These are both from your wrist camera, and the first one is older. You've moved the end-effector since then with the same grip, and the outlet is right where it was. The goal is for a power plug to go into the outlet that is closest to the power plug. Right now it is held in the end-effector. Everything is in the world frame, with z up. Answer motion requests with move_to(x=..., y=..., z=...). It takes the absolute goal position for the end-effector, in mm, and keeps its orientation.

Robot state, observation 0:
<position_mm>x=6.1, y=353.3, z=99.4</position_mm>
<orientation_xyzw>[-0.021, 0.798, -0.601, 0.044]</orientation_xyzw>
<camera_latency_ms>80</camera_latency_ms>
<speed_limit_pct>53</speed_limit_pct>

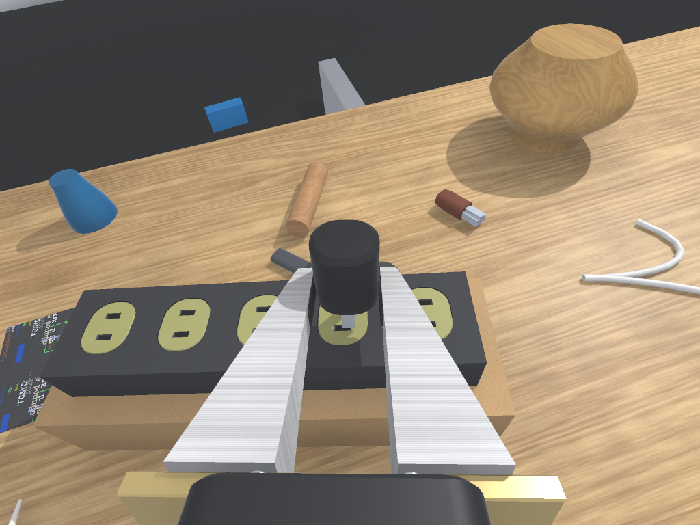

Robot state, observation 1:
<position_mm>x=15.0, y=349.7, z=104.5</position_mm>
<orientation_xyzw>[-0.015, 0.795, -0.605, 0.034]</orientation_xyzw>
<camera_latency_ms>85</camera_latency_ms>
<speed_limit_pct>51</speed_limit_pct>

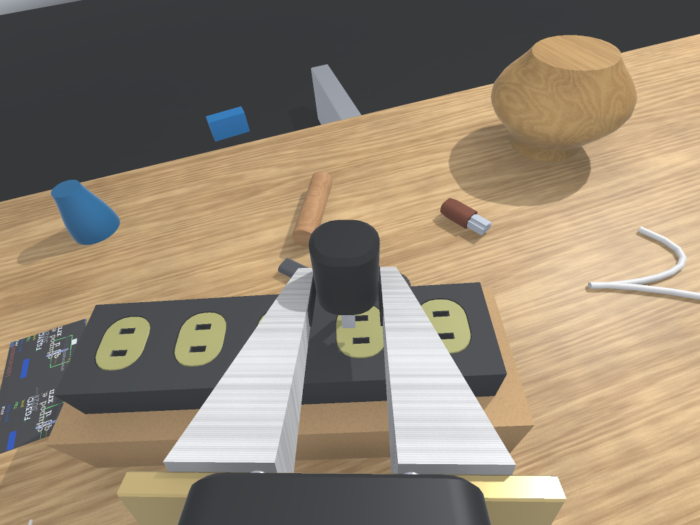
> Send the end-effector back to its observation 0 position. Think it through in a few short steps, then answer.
Now at x=15.0, y=349.7, z=104.5
Move by x=-8.9, y=3.6, z=-5.1
x: 15.0 - 8.9 = 6.1
y: 349.7 + 3.6 = 353.3
z: 104.5 - 5.1 = 99.4
Answer: move_to(x=6.1, y=353.3, z=99.4)
